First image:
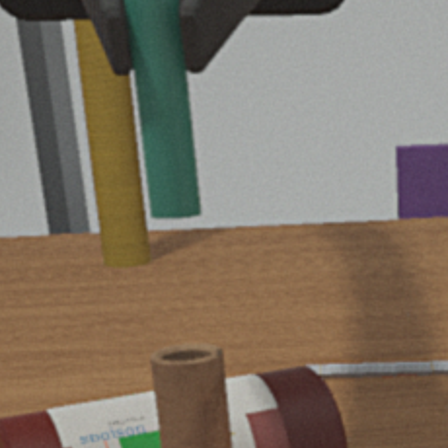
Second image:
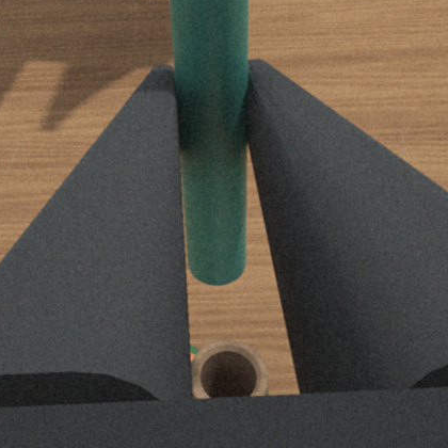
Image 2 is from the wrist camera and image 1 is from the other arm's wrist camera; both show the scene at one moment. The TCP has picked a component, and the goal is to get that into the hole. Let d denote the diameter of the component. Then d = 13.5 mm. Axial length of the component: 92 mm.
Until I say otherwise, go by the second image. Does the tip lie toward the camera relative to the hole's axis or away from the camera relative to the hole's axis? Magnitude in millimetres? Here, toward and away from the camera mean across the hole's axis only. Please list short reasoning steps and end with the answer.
The second image: tip at (216, 260), hole at (228, 374)
The first image: tip at (176, 215), hole at (186, 352)
Let g be the gap along the axis, d the offset away from the second image's camera, and s the offset to the right in the second image
s ≈ -2.2 mm
In the second image it looks 24.3 mm out along the axis: 0.49 g + 0.87 d + 0.01 s = 24.3
In the first image it looks 36.9 mm out along the axis: 0.96 g - 0.26 d + 0.04 s = 36.9
Solving: g = 40.0 mm, d = 5.4 mm
So: Away, 5.4 mm
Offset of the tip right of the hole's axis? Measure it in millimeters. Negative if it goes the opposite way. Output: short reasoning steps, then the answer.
Tip at (216, 260), hole at (228, 374)
Gap along the axis ≈ 39.9 mm
Pushed straight in, it lands at (219, 354)
Its miss has a component of 8.5 px left
Scale that way ≈ 3.86 px/mm
Offset = 8.5 / 3.86 = 2.2 mm
So: -2.2
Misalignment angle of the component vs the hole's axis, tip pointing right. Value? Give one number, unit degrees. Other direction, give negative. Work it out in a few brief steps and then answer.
Tip at (216, 260)
50 mm back along its center line: (211, 98)
If it were straight, that would be at (211, 98)
The difference has a component of 0.0 px left
At about 5.27 px/mm, that's 0.0 / 5.27 = 0.0 mm
Its top leans asin(0.0 / 50) = 0° that way
So: 0
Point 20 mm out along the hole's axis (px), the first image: (178, 284)
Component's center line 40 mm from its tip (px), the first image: (158, 57)
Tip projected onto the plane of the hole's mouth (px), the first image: (192, 357)
